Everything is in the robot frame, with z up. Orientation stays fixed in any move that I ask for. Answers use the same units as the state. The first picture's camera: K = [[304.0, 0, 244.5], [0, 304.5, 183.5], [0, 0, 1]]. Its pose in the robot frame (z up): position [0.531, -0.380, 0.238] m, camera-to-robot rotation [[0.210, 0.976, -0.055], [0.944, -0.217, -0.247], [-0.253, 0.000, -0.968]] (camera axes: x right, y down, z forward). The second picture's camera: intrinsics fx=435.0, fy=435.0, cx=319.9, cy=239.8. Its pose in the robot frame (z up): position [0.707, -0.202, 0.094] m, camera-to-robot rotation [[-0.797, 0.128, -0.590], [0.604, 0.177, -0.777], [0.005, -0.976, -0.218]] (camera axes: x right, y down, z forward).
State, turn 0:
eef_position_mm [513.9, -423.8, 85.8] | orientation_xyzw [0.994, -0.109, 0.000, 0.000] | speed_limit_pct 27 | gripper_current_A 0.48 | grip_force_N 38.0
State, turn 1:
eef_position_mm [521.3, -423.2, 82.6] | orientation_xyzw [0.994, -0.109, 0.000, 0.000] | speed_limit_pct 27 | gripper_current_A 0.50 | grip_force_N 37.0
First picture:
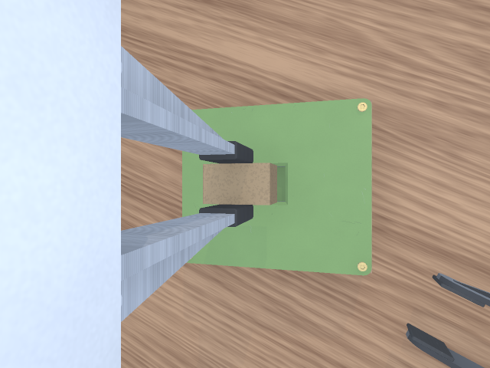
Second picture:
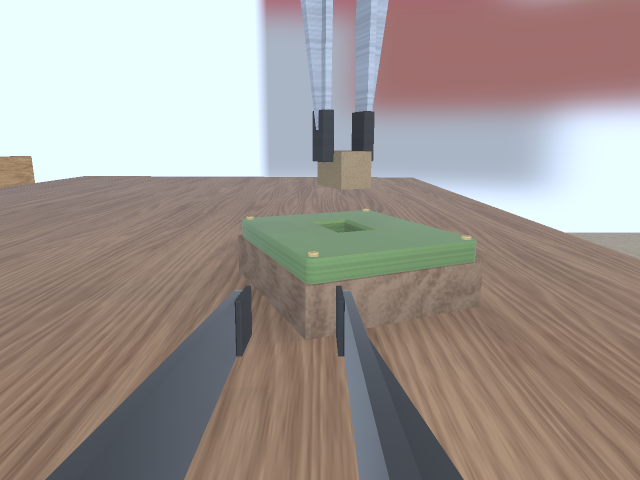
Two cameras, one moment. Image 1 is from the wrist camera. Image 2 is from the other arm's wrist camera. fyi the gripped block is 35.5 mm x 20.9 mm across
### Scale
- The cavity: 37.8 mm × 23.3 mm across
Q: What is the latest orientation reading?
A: [0.994, -0.109, 0.000, 0.000]
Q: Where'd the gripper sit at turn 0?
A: [513.9, -423.8, 85.8]
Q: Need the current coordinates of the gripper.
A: [521.3, -423.2, 82.6]
